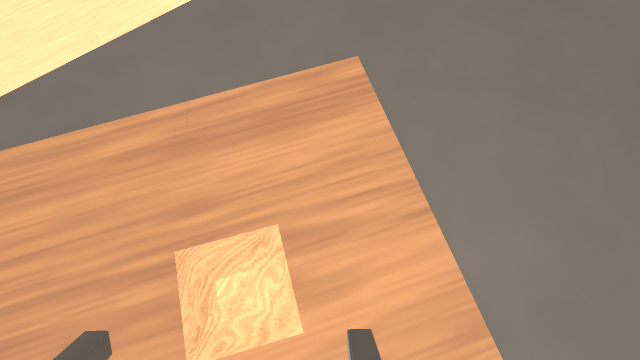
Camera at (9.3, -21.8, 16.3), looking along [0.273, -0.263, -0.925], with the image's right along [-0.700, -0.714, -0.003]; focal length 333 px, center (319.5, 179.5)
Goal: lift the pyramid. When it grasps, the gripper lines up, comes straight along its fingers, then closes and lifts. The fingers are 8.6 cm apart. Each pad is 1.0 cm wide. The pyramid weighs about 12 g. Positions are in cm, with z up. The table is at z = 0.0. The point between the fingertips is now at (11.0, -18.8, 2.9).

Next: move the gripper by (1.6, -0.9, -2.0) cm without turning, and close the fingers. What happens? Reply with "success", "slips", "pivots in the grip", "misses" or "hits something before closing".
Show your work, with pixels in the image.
Open fingertips: (137, 294) and (332, 293)
Their height above the table: 0.9 cm
Way in: clear.
The fingers overlap it by 1.1 cm from their tips.
They meet a corner or a slope.
That's too steep for friction to hold.
Answer: slips

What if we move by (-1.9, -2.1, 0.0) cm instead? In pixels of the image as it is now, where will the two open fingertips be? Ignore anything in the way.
(187, 339) and (423, 338)

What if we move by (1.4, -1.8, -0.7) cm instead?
(141, 279) and (351, 277)

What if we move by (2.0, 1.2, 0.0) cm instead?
(54, 324) and (286, 323)

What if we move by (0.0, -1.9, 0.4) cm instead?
(149, 303) and (383, 301)

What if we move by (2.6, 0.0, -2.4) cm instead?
(110, 292) and (300, 290)
